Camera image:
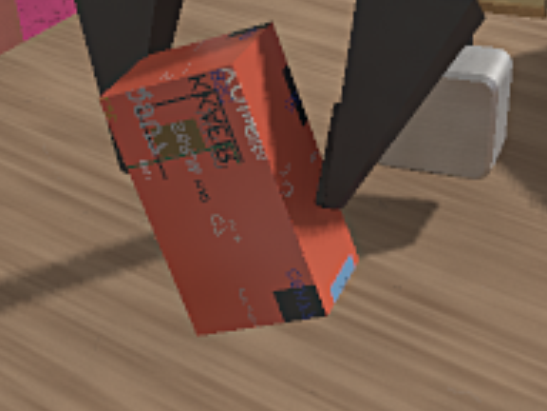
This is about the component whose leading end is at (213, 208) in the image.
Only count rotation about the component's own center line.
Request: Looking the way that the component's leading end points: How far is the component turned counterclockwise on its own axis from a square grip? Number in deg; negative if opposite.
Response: -22
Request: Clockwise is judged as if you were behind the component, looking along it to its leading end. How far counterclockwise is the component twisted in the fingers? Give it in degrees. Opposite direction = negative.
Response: -22
